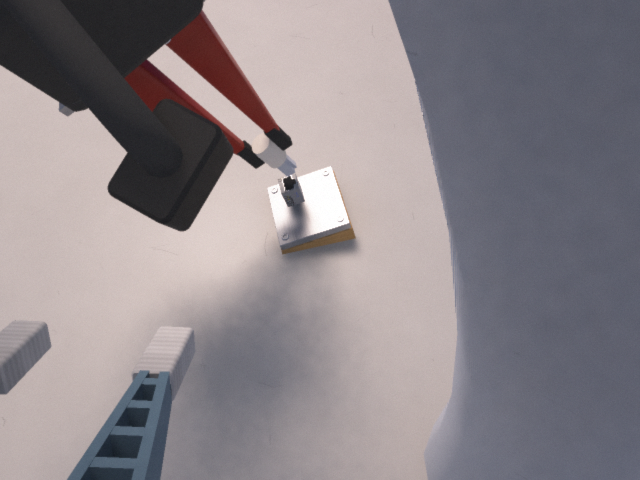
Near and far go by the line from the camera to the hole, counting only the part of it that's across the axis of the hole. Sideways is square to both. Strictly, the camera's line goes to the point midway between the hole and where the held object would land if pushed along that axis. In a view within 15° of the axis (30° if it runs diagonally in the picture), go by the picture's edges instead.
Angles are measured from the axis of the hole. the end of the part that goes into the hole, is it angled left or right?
right
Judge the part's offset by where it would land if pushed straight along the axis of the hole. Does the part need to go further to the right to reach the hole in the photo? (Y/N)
N
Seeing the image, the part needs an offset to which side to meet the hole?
The left
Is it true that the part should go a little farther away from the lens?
No
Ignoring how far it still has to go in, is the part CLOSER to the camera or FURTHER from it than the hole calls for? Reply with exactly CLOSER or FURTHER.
FURTHER
